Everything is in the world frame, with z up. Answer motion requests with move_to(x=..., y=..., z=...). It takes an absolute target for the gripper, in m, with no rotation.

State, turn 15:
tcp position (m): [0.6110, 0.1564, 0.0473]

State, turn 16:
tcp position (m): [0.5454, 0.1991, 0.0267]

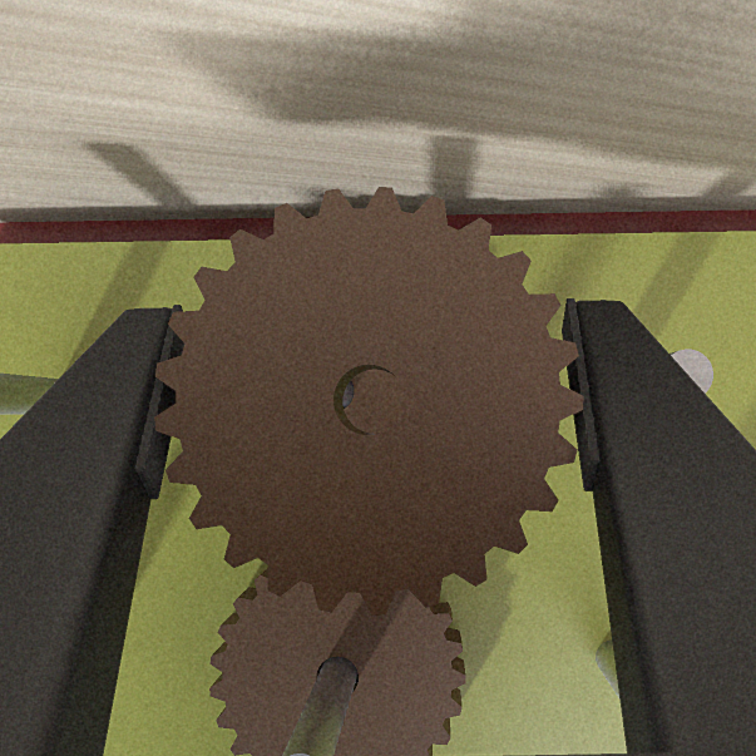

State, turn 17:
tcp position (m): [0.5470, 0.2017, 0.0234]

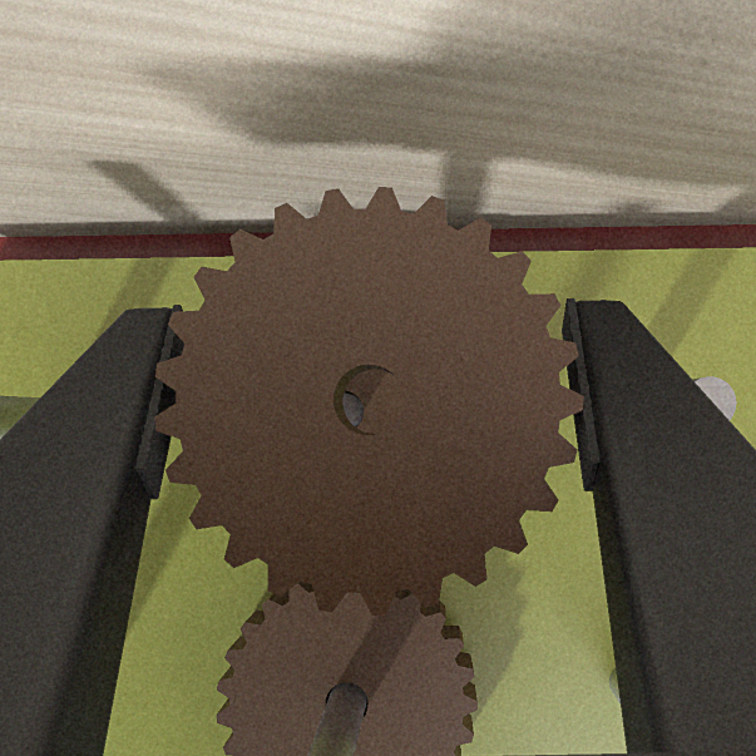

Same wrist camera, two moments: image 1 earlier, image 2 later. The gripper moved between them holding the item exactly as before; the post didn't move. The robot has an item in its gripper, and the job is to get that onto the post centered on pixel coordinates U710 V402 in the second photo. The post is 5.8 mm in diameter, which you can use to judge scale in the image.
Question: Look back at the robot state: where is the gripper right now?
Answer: [0.5470, 0.2017, 0.0234]
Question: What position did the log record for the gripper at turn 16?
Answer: [0.5454, 0.1991, 0.0267]
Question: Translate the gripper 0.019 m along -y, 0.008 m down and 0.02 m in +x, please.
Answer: move_to(x=0.5670, y=0.1827, z=0.0154)
